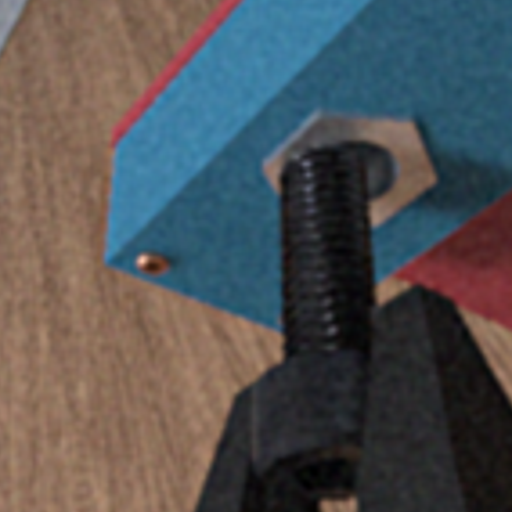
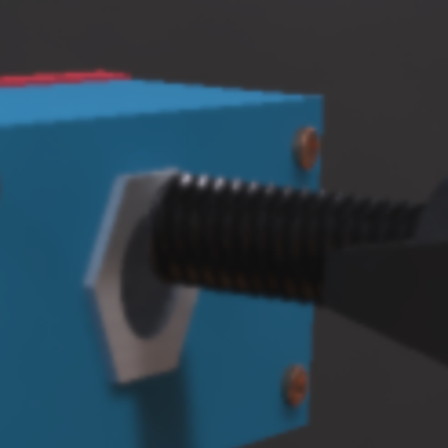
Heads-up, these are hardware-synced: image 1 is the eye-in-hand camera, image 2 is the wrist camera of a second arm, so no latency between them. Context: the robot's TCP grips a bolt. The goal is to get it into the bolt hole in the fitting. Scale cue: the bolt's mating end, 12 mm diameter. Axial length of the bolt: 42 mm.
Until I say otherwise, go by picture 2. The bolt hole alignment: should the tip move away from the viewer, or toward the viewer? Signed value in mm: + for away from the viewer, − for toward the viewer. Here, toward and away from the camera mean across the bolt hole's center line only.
0.8
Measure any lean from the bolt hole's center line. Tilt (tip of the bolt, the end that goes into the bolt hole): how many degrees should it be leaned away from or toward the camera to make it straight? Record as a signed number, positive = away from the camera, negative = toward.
-3.0°
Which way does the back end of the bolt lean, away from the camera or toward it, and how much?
Toward the camera, 3.0 degrees.
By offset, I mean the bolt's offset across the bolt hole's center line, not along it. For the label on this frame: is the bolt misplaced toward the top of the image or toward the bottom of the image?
Top
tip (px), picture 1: [322, 173]
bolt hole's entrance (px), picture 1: [350, 174]
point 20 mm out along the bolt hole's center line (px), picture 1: [363, 294]
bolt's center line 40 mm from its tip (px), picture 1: [337, 457]
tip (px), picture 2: [172, 229]
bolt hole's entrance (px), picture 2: [151, 275]
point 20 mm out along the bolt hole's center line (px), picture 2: [326, 295]
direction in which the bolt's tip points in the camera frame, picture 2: [-0.91, -0.15, 0.38]
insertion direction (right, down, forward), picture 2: [-0.94, -0.13, 0.33]
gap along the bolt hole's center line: 2.3 mm
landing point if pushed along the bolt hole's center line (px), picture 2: [153, 226]
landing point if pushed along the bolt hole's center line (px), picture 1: [321, 160]
